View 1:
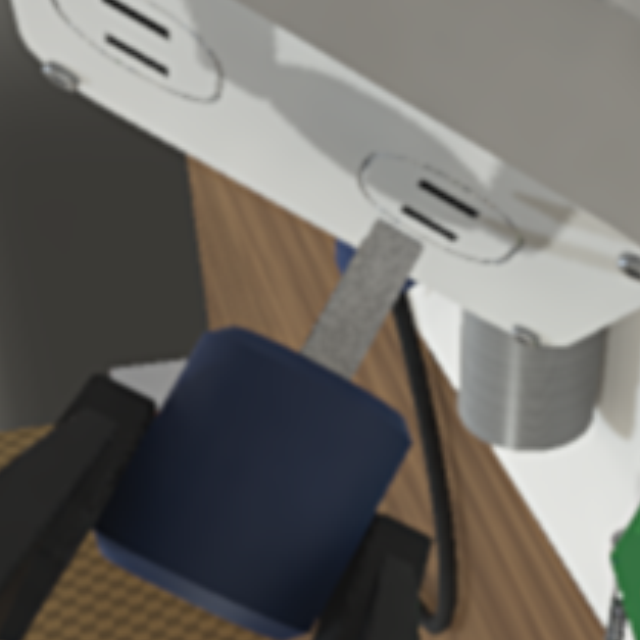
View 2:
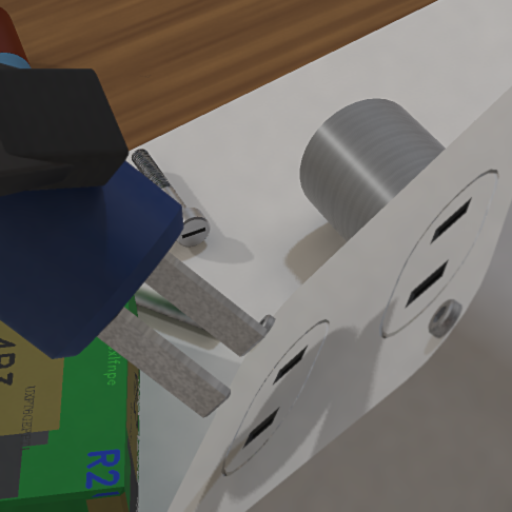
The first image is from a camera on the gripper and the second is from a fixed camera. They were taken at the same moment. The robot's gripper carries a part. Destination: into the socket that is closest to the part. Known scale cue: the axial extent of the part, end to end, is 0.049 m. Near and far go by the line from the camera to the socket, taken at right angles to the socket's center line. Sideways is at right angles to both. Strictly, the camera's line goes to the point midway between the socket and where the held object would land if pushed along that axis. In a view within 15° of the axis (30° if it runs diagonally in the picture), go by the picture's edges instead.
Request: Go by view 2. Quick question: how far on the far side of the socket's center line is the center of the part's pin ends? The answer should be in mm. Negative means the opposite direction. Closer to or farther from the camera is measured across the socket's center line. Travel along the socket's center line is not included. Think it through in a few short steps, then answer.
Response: View 2: tip at (237,374), socket at (275,395)
View 1: tip at (393,240), socket at (438,212)
Let g be the gap along the axis, d the offset away from view 2's camera, and s the offset downward in view 2
s ≈ 0.6 mm
In view 2 it looks 6.0 mm out along the axis: 0.98 g + 0.21 d = 6.0
In view 1 it looks -3.1 mm across the axis (right is positive): 0.72 d + 0.7 s = -3.1
Solving: g = 7.2 mm, d = -4.9 mm
Final answer: -4.9
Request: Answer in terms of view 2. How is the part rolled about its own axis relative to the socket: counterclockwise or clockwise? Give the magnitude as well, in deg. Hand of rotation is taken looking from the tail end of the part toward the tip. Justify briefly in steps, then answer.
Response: Across its tip, its midline runs from (216,409) to (257,341)
Matched to the socket, that would run from (216,409) to (257,341)
So it's rolled about 0°
Final answer: 0 degrees
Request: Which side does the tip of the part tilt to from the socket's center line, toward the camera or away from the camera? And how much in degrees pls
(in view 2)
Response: toward, 2 degrees
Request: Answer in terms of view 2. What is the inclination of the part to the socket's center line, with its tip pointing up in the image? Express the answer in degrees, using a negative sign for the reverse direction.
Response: -3
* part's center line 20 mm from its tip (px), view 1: (314,383)
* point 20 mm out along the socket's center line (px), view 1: (365,349)
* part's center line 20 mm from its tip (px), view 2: (122,284)
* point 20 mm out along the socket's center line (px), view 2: (160,316)
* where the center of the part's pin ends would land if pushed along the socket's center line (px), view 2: (279,403)
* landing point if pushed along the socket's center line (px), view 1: (420,191)
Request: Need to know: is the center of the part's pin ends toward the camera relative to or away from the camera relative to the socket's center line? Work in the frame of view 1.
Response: toward
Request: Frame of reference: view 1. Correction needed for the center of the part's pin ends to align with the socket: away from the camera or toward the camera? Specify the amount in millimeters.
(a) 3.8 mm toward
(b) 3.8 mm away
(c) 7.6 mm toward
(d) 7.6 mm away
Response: b
